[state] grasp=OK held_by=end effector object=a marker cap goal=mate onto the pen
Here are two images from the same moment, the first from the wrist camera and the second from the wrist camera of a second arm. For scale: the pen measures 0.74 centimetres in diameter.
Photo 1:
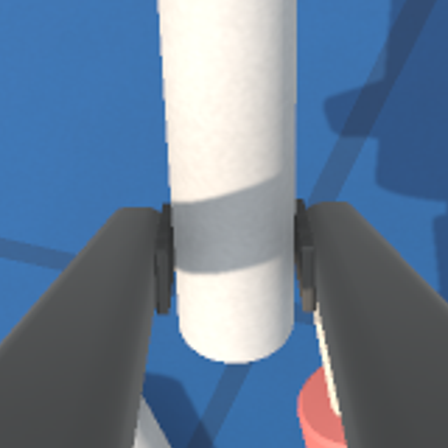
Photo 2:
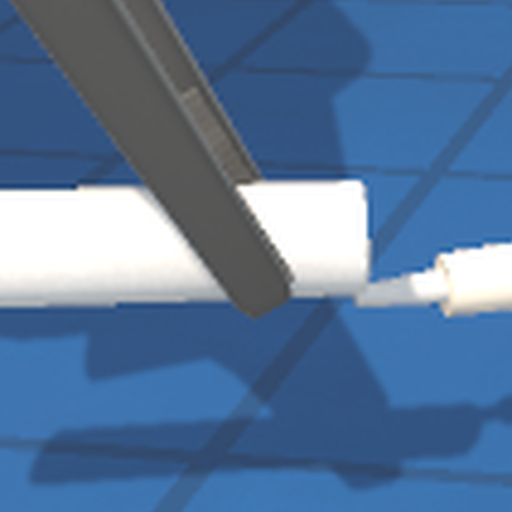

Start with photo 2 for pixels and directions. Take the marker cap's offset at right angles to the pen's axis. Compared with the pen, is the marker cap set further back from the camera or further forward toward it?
Further forward
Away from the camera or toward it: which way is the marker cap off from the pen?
toward
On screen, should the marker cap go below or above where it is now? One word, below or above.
below
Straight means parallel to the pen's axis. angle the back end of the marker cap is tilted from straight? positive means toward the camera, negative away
-9°
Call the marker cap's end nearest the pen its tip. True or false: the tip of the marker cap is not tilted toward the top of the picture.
True
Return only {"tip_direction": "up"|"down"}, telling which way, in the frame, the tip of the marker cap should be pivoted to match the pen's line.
{"tip_direction": "up"}
